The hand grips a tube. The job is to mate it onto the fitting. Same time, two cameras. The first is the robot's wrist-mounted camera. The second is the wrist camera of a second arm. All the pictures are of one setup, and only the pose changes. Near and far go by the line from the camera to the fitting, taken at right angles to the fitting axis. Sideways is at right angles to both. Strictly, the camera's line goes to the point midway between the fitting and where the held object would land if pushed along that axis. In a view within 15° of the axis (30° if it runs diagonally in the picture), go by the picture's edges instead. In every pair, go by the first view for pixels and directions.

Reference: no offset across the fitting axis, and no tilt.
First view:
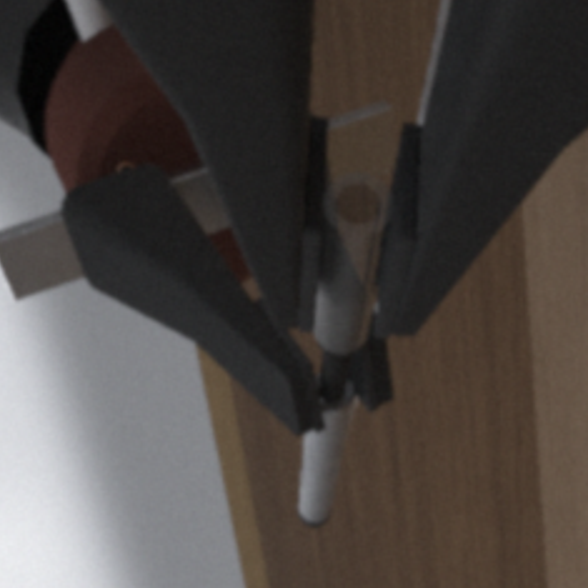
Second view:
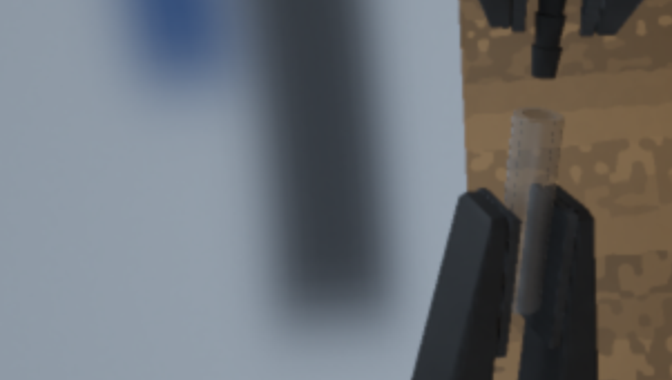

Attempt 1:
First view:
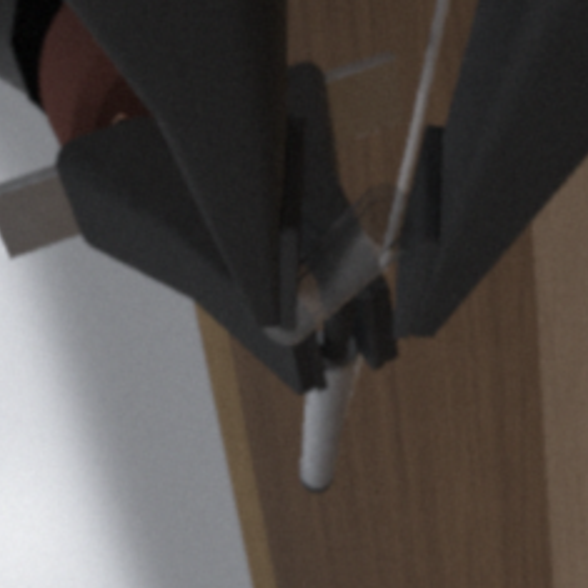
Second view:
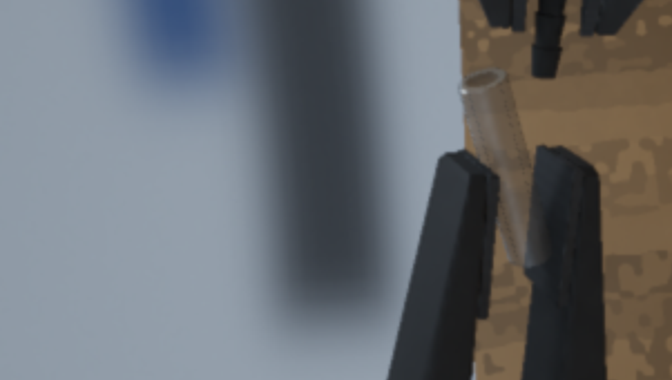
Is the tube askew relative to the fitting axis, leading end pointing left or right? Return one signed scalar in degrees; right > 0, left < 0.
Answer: -21
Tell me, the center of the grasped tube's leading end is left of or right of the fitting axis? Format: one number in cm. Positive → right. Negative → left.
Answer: -0.97
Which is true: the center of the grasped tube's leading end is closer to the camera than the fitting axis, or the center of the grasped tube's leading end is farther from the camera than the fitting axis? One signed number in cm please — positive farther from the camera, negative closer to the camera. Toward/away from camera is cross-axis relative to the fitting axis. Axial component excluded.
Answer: -0.51
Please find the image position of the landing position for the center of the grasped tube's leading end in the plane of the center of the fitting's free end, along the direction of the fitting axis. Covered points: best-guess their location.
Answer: [284, 323]
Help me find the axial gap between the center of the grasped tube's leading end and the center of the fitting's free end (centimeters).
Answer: 0.18 cm

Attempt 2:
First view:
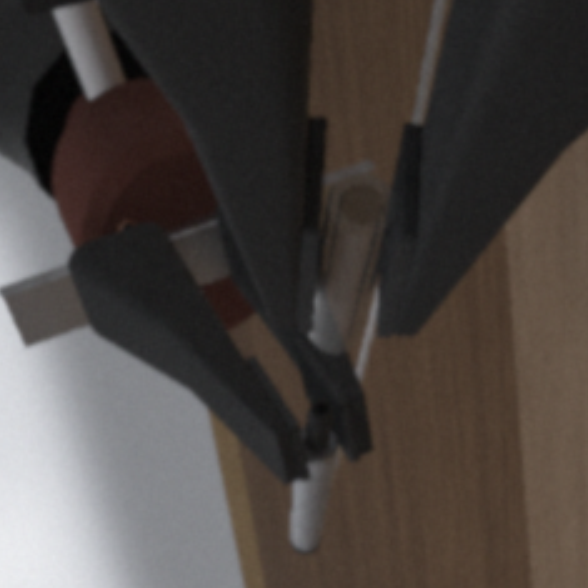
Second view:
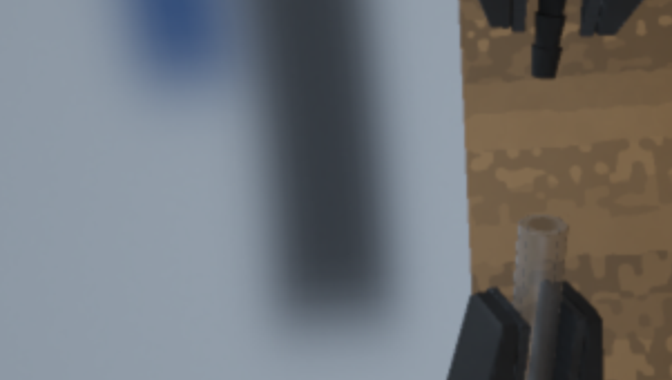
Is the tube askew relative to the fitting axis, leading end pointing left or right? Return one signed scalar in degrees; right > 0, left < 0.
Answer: -2
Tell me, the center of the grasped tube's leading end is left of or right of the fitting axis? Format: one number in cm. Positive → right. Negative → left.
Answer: 0.07
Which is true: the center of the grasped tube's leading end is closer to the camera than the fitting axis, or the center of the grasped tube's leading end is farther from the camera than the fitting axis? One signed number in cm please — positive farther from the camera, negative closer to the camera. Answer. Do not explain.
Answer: 0.49
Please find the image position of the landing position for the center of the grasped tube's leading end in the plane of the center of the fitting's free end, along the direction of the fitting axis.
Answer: [327, 385]
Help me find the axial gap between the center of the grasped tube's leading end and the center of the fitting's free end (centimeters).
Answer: 2.71 cm

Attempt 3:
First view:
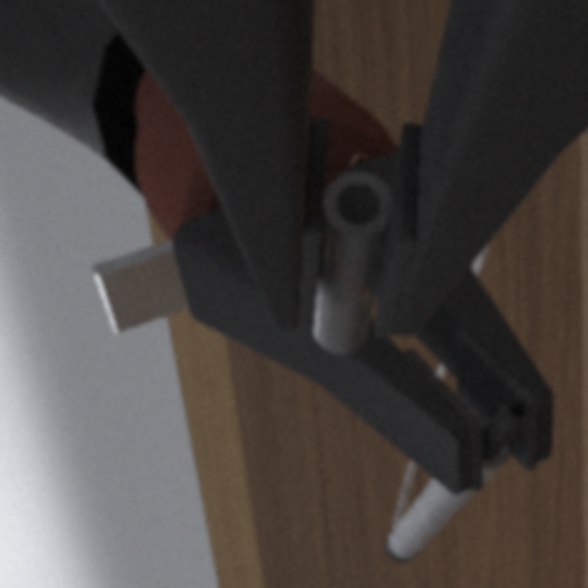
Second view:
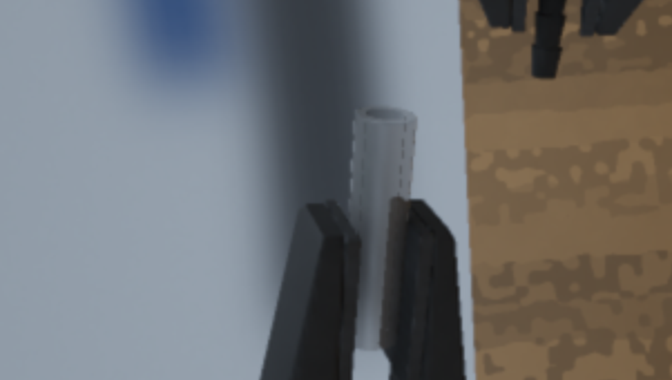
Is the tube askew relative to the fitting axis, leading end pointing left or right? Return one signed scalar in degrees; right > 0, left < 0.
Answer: 2
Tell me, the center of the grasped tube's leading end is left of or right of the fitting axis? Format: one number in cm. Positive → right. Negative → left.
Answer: -3.45
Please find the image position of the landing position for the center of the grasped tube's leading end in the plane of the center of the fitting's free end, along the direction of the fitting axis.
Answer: [339, 334]
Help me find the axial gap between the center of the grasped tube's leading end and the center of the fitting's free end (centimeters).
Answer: 0.23 cm

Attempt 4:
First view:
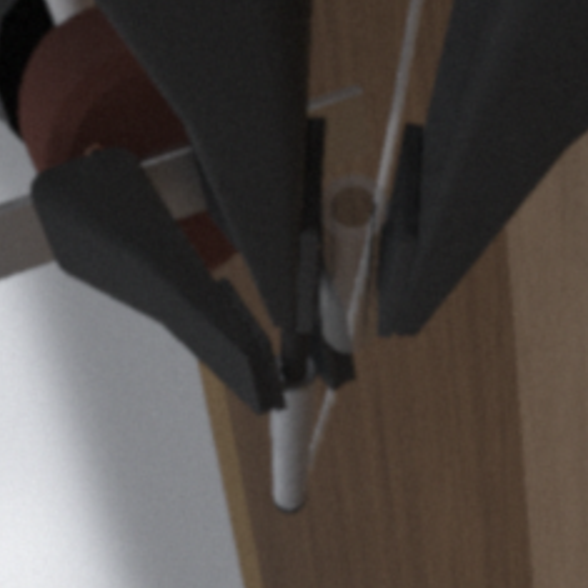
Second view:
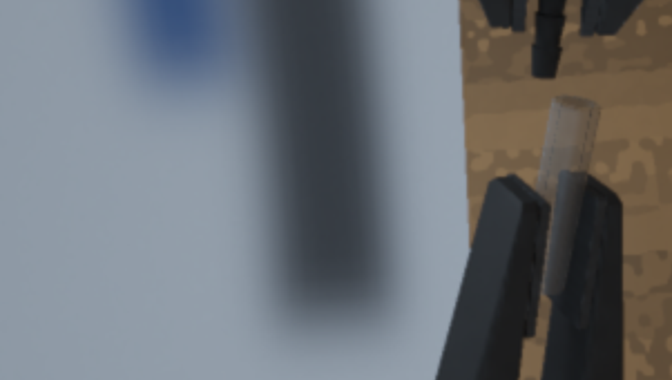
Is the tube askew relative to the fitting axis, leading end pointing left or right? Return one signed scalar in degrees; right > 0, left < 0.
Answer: 3
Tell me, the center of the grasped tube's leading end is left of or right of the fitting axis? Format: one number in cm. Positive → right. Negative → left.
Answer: 0.97
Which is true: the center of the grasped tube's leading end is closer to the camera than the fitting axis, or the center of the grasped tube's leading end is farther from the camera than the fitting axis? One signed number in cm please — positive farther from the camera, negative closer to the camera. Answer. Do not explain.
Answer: -0.28
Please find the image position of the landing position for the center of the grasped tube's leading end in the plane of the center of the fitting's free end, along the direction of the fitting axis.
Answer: [347, 342]
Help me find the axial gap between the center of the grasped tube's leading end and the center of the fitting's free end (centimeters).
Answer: 0.61 cm

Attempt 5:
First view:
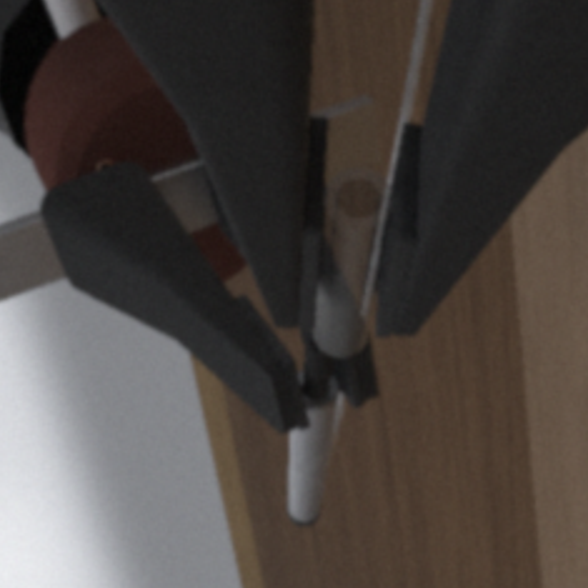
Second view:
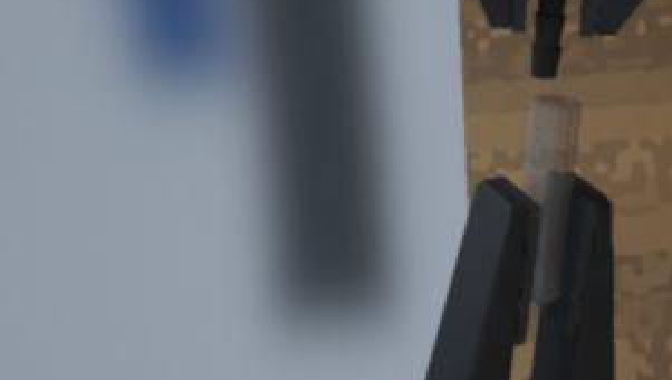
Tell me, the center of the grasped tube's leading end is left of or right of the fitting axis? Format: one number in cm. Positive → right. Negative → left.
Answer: 0.34
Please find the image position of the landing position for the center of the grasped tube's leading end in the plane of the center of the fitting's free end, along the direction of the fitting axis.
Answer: [338, 343]
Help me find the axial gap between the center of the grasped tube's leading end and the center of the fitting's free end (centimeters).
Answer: 0.45 cm
